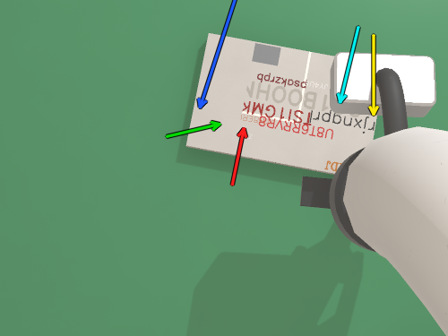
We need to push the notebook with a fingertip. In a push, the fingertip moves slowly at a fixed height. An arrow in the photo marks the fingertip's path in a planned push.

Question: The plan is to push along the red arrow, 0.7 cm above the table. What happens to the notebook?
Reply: It slides, and turns clockwise by about 10° (seen from above).

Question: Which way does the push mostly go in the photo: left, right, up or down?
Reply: up

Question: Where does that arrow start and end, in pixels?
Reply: From [232, 184] to [243, 129]
